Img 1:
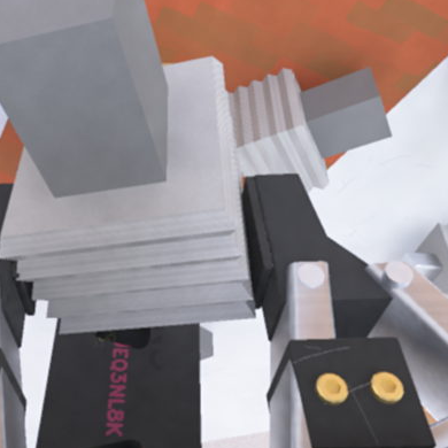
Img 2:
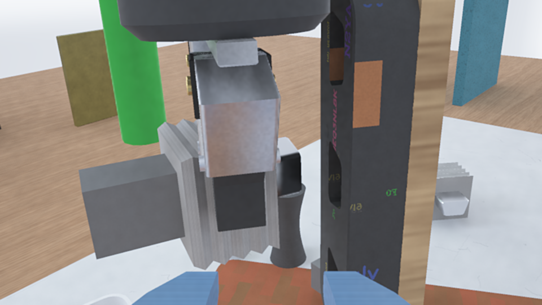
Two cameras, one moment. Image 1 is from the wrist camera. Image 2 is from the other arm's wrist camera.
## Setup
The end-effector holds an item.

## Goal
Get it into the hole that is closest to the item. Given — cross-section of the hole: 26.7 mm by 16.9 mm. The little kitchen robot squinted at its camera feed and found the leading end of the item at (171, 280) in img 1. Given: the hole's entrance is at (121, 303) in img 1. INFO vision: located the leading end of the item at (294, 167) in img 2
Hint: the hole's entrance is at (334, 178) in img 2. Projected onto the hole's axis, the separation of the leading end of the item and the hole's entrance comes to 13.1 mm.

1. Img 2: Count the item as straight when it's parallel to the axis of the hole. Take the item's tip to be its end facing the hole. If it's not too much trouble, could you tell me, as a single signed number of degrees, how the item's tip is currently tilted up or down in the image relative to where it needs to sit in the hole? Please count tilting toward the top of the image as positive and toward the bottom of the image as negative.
+6°
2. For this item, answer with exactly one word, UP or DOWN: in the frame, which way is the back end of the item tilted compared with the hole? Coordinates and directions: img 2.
DOWN
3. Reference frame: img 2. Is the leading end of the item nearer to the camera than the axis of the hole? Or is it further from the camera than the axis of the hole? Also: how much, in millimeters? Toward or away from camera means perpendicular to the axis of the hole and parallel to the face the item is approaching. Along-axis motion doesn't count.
Further, 12.1 mm
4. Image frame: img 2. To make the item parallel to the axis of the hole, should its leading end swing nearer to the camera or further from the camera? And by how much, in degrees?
Nearer, 12 degrees
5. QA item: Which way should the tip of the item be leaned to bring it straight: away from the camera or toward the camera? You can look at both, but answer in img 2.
The tip should be leaned 12° toward the camera.
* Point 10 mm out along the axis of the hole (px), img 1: (119, 283)
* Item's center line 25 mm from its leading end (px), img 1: (147, 220)
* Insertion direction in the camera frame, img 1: [0.04, 0.64, 0.77]
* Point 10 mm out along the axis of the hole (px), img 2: (309, 181)
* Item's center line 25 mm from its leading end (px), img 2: (237, 180)
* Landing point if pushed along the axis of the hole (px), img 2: (325, 164)
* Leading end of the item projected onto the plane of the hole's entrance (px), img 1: (170, 306)
